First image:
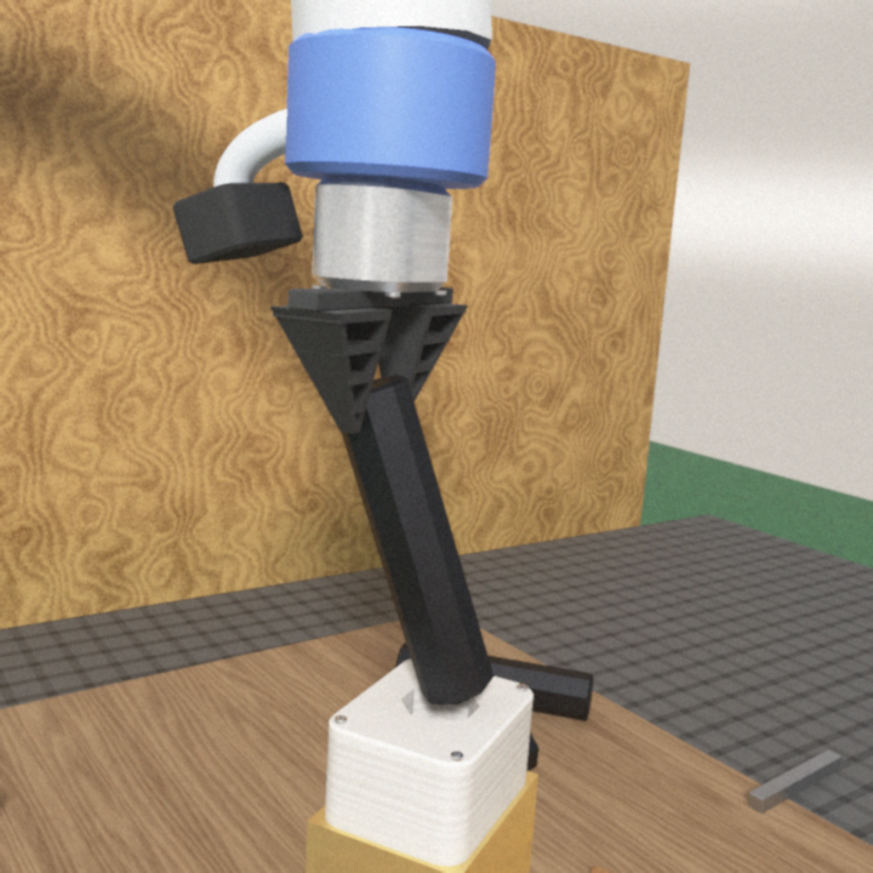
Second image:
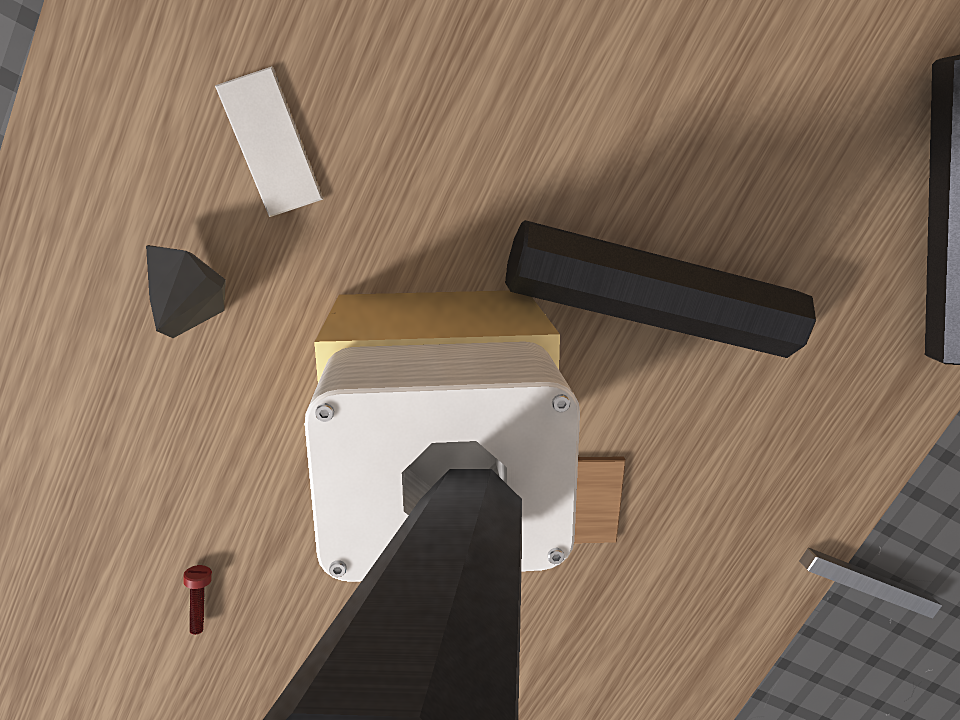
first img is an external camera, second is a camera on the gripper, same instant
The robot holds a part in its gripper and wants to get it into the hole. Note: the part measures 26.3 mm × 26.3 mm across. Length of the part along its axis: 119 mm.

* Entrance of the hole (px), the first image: x=440, y=702
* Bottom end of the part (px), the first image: x=458, y=687
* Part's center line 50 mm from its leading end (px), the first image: x=422, y=566
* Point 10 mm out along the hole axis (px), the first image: x=442, y=678
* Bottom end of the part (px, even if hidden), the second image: x=471, y=518
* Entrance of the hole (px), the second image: x=455, y=489
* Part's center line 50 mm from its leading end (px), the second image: x=449, y=585
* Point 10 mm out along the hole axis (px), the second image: x=457, y=509
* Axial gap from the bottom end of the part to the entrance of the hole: 6 mm
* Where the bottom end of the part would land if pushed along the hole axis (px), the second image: x=469, y=506
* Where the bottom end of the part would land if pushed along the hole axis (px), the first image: x=457, y=702
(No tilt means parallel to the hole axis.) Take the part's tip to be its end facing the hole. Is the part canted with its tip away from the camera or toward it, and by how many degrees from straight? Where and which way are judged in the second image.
Tip away from the camera, 18°
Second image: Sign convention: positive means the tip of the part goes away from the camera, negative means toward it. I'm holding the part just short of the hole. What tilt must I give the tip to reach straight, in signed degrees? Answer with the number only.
-18
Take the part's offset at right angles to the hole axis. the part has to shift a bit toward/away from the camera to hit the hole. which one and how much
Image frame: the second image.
toward, 6 mm
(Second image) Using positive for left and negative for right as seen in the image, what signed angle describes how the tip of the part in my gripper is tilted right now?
-7°
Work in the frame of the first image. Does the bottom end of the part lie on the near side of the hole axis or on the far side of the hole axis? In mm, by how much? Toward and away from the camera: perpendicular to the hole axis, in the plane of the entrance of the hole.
Far side, 1 mm
